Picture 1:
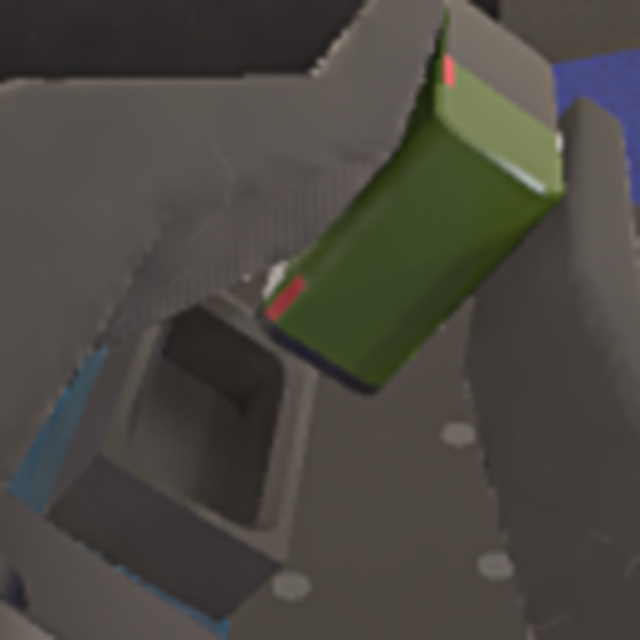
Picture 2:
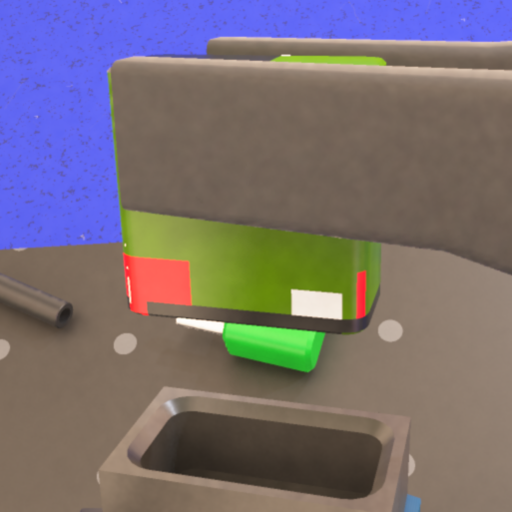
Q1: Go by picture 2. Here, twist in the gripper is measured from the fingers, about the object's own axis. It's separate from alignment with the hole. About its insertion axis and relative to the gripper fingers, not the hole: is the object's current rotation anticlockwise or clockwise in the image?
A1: anticlockwise
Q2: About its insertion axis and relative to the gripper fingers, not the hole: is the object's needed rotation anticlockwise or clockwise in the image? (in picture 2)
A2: clockwise
